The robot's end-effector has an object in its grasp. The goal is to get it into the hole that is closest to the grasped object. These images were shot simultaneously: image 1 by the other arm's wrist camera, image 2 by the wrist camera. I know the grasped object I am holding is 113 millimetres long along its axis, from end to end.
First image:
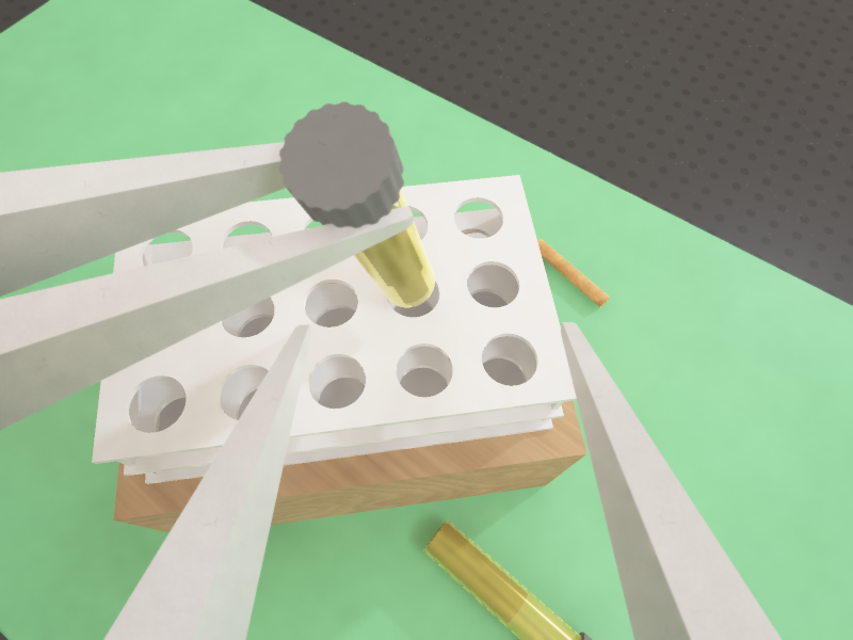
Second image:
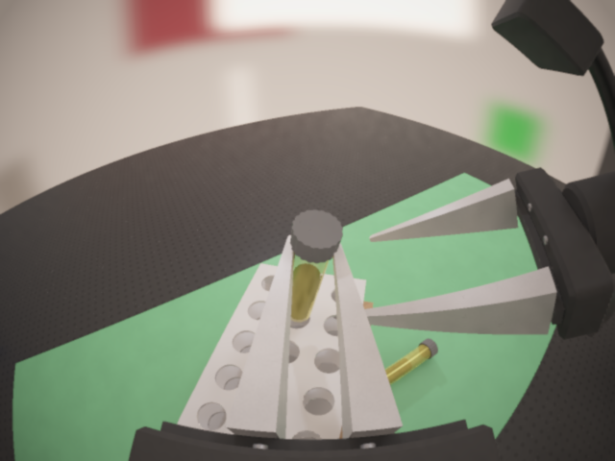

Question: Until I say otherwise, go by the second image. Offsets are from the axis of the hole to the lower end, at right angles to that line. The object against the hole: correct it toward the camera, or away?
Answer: away

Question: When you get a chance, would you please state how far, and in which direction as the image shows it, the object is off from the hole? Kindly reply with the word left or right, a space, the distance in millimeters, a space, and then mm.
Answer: right 1.5 mm

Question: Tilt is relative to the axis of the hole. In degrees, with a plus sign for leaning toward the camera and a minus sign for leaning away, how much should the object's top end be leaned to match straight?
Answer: -14°

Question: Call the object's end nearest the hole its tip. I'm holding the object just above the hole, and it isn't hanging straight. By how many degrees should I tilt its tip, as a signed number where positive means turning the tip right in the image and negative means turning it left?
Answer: 7°

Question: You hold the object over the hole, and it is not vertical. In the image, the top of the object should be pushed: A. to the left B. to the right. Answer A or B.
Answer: A
